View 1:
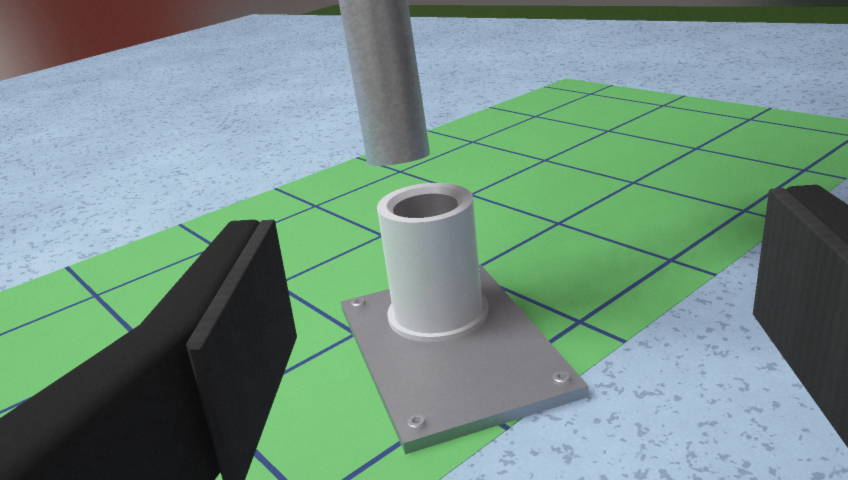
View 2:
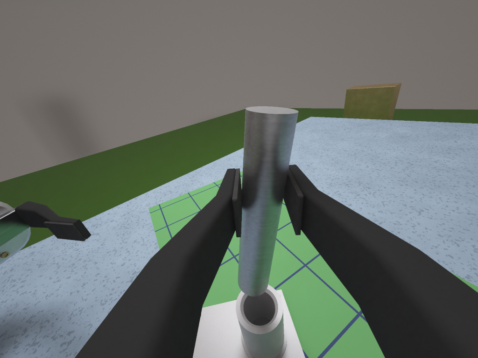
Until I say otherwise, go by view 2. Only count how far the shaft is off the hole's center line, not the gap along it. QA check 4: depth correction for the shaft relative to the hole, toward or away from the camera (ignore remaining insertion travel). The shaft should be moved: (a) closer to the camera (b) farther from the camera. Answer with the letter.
a

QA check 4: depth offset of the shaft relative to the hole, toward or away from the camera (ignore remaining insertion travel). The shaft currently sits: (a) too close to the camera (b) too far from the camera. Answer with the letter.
b

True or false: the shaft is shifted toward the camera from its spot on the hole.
False

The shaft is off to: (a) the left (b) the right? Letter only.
a

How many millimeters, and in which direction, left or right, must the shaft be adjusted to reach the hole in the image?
1 mm, right

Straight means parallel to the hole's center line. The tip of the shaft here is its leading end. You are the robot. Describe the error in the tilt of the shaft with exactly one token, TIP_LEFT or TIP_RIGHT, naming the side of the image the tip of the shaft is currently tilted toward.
TIP_LEFT

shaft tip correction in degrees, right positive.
10

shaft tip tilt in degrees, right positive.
-10
